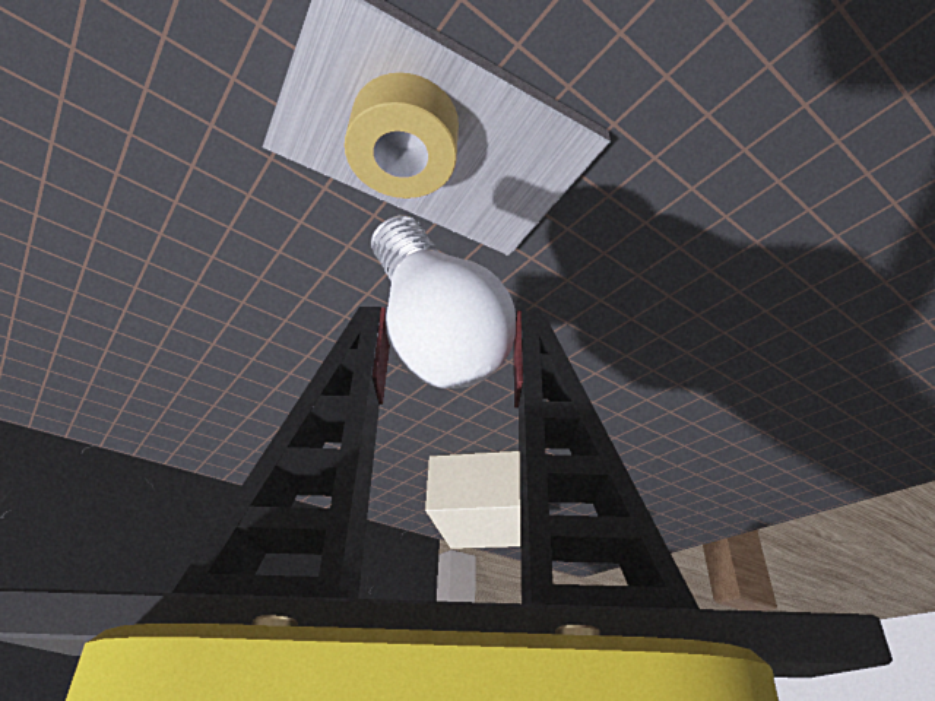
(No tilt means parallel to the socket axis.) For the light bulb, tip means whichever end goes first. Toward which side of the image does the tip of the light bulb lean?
Left
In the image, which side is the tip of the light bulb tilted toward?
Left
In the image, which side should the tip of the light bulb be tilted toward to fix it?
Right
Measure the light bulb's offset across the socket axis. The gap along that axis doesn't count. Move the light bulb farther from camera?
No
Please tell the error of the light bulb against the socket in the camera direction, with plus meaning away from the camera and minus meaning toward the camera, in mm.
+0.7 mm
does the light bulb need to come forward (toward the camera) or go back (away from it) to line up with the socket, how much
forward, 0.7 mm
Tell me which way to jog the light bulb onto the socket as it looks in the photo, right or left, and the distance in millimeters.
Left, 1.5 millimeters
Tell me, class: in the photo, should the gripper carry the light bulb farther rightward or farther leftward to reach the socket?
It should carry it farther leftward.
